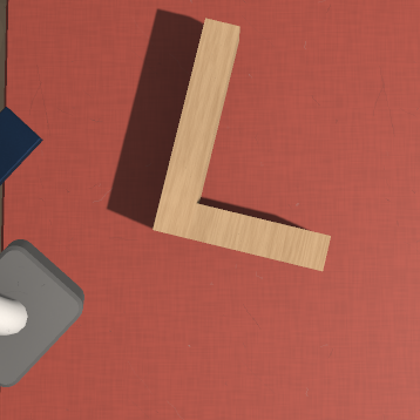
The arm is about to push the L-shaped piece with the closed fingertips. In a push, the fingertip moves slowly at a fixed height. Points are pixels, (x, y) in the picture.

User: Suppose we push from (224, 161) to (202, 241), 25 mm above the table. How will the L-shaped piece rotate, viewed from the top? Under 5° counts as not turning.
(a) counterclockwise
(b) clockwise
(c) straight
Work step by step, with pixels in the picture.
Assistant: In the picture, it goes mostly down.
The center of mass is at (220, 172).
The push's line passes through the center of mass.
Pushing down, through the center of mass, slides it with almost no turn.
Answer: c
